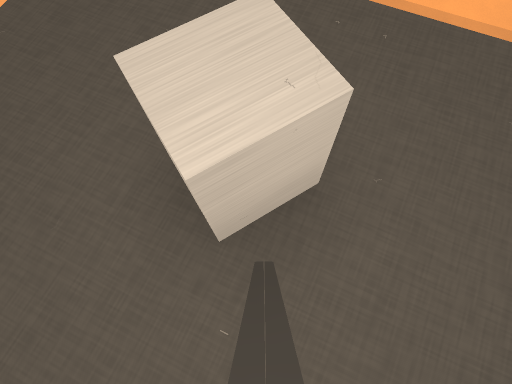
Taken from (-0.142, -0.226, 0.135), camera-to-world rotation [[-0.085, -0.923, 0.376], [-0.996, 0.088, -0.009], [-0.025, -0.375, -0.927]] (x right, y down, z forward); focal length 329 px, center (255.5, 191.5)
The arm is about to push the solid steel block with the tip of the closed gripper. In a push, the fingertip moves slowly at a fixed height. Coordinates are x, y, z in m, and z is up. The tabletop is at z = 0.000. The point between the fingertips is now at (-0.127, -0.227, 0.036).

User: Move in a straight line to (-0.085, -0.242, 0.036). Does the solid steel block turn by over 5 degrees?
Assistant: Yes

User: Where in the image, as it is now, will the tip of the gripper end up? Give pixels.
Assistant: (296, 143)
